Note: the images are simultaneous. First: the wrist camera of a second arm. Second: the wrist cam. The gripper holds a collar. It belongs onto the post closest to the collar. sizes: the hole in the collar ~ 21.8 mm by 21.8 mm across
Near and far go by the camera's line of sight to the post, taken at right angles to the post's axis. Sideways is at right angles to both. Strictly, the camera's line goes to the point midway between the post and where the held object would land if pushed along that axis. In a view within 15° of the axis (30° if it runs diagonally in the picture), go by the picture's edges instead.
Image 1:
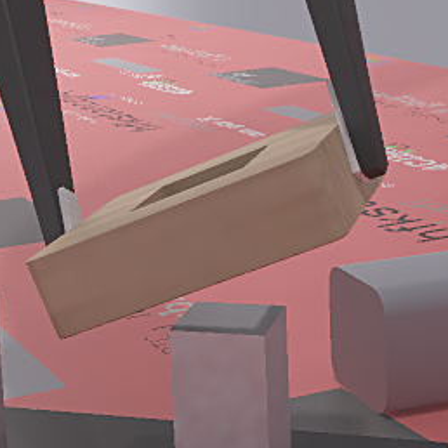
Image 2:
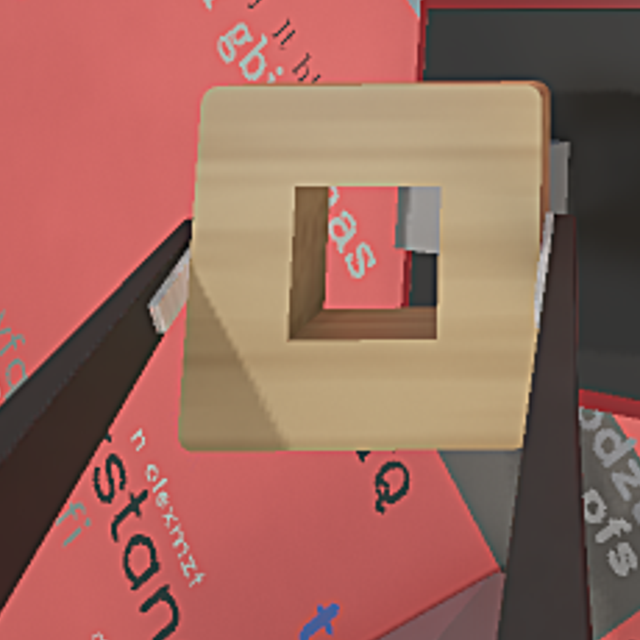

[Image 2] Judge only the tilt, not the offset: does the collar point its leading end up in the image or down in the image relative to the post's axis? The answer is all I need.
up
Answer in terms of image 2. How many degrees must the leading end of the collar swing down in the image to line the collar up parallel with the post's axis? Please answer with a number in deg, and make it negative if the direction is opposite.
7
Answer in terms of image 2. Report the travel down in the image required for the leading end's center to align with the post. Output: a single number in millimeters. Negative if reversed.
-3.4
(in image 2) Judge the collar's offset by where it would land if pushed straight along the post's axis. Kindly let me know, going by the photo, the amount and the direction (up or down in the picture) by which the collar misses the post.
Down, 3.4 mm
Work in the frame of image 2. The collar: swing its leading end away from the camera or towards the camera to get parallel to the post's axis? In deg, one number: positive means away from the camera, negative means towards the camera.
-20
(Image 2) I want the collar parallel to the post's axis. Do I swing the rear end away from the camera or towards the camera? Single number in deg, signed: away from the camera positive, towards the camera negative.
20
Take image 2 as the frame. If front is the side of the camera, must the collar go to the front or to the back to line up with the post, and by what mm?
To the front, 1.4 mm.
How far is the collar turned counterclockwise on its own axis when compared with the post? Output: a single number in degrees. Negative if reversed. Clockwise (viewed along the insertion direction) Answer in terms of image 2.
1
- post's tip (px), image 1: (228, 317)
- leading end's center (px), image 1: (232, 251)
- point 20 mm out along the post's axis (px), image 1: (223, 205)
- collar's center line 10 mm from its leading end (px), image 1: (209, 198)
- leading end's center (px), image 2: (393, 239)
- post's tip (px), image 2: (434, 205)
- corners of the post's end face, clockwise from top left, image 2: (400, 155), (476, 161), (471, 258), (394, 248)
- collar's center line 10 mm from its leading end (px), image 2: (373, 255)
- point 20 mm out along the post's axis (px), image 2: (358, 227)
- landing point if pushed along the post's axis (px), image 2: (432, 226)
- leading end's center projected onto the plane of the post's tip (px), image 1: (234, 311)
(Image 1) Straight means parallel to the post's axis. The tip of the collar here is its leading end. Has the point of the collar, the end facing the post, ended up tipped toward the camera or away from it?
Toward the camera
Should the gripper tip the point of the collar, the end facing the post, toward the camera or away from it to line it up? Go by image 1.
Away from it
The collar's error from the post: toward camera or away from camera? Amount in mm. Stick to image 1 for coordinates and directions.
Away from camera, 3.5 mm.
